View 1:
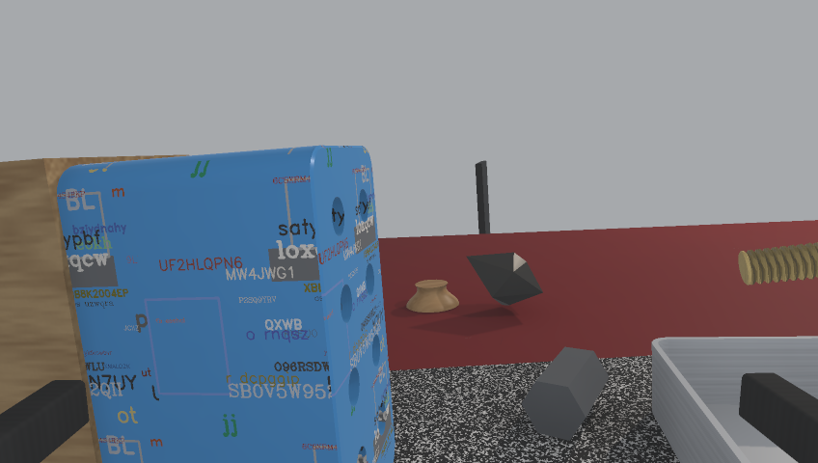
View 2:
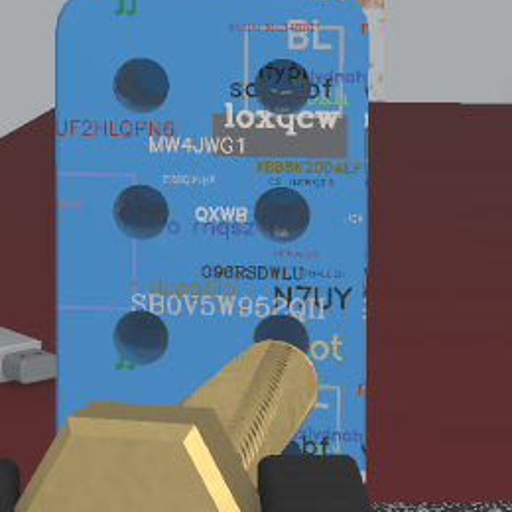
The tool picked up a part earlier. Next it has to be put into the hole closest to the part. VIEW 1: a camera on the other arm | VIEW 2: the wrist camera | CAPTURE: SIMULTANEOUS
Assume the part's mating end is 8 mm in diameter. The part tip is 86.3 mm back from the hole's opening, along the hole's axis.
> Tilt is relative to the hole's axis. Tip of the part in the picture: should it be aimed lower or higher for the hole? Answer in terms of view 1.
higher
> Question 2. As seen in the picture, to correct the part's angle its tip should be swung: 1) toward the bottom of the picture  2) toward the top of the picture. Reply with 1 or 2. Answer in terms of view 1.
2
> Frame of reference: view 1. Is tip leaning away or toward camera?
away
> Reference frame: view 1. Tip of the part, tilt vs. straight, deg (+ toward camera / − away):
-10°
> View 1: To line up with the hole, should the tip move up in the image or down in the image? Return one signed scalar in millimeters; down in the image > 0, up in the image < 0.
0
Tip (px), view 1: (743, 268)
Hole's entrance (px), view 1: (370, 279)
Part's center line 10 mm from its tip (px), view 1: (795, 262)
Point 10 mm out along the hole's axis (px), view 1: (408, 278)
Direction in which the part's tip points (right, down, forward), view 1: [-0.93, 0.14, 0.33]
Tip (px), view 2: (275, 383)
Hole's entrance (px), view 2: (281, 215)
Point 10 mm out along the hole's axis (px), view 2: (281, 227)
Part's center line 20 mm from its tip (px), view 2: (235, 425)
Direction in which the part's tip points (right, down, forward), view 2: [0.25, 0.07, 0.97]
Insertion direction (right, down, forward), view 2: [0.11, -0.06, 0.99]
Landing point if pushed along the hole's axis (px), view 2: (281, 214)
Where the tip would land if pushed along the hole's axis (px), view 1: (370, 279)
